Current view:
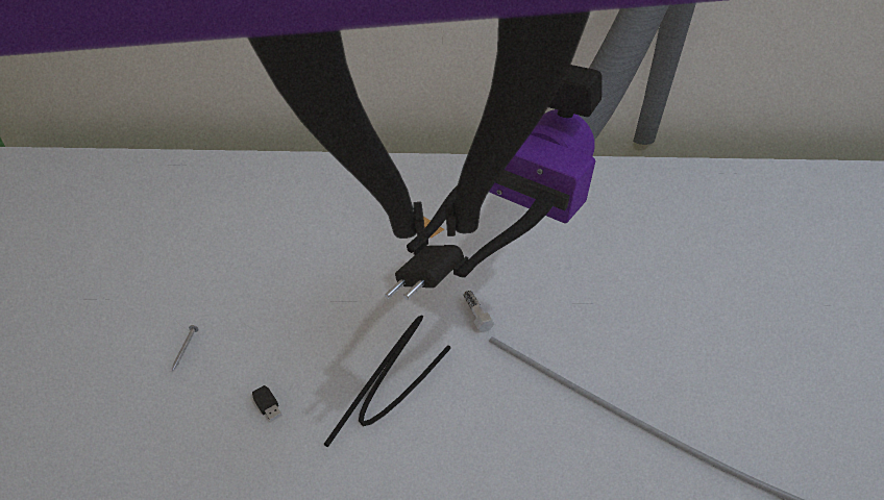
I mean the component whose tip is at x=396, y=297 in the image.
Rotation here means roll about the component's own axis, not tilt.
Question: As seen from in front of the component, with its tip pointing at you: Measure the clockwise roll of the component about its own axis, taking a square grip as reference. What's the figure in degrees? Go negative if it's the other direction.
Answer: -29

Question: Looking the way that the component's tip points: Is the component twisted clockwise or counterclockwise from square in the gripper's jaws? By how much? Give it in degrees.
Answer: 29° clockwise
